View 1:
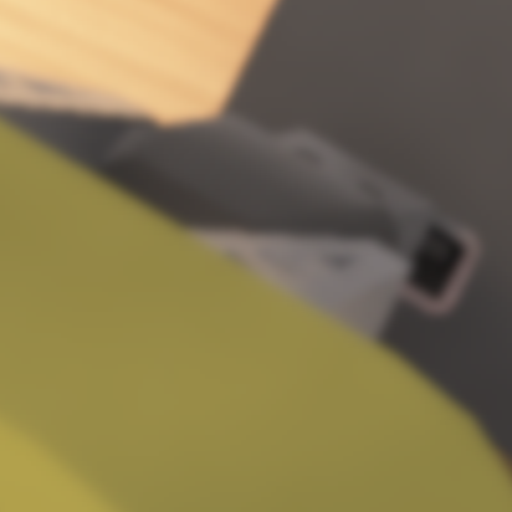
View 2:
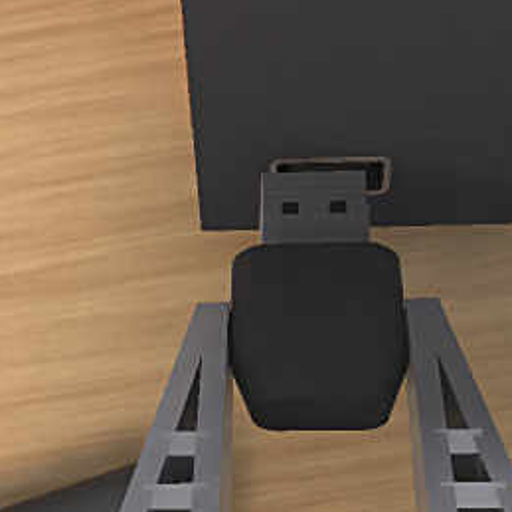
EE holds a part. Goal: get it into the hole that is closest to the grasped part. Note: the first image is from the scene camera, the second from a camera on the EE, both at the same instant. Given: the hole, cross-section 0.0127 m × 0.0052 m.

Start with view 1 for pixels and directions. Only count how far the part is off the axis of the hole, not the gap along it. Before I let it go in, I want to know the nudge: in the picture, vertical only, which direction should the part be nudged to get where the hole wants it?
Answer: Down
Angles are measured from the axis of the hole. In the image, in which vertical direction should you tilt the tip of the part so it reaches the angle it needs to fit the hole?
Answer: Up
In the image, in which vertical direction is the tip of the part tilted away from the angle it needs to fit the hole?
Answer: Down
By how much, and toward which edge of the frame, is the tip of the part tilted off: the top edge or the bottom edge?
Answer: 2° toward the bottom edge
